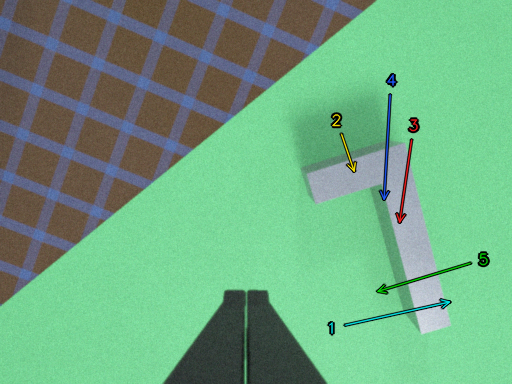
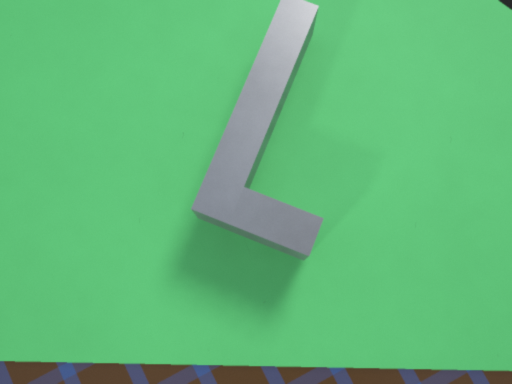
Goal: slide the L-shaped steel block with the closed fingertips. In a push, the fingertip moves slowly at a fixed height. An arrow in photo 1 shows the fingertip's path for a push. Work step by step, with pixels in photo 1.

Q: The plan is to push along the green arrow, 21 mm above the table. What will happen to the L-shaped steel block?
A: Center of mass: [388, 220]
Path: [470, 263] to [377, 291]
Looking along the push, its line passes 48 mm left of the center of mass.
Pushing on the left turns it clockwise.
Answer: It slides, and turns clockwise by about 30° (seen from above).
